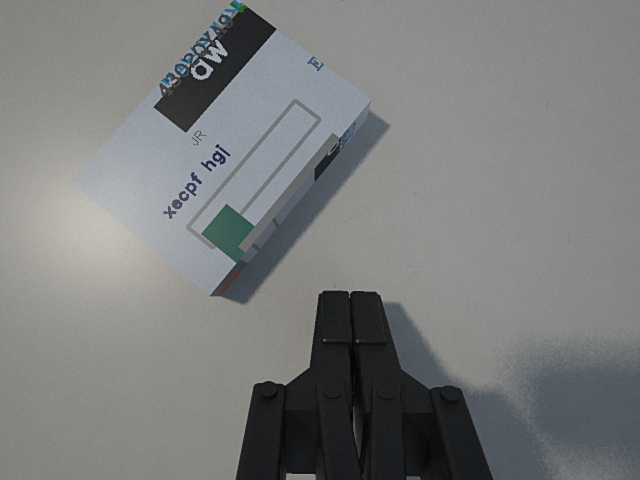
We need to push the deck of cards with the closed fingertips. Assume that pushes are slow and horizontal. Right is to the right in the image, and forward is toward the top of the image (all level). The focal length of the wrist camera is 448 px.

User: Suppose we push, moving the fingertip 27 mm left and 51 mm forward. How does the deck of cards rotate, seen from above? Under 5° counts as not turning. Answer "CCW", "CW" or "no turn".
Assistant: CCW
